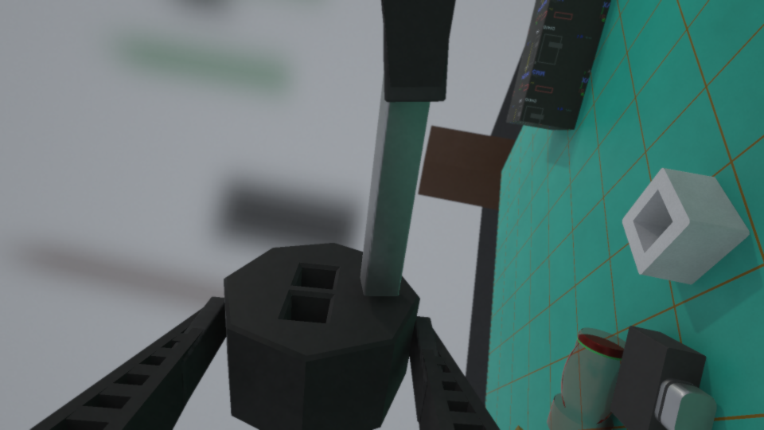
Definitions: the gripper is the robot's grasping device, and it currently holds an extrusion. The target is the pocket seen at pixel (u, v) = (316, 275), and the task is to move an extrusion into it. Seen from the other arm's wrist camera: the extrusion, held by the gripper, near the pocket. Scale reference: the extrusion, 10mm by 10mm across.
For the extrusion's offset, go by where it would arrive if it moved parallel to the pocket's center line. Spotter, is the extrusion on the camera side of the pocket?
Yes

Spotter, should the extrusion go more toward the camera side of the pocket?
No

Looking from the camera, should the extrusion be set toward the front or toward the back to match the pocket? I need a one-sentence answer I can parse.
It should be set toward the back.

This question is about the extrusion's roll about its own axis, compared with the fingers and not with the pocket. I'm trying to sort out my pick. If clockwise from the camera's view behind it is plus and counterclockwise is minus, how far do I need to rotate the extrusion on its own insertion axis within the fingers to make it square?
9°

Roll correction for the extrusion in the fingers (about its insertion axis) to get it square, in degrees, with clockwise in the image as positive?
9°

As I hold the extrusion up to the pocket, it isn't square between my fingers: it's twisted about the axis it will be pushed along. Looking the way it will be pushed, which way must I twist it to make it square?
Clockwise

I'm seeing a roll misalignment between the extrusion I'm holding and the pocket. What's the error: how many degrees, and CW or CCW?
9° CCW

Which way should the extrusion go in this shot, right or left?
It should go left.
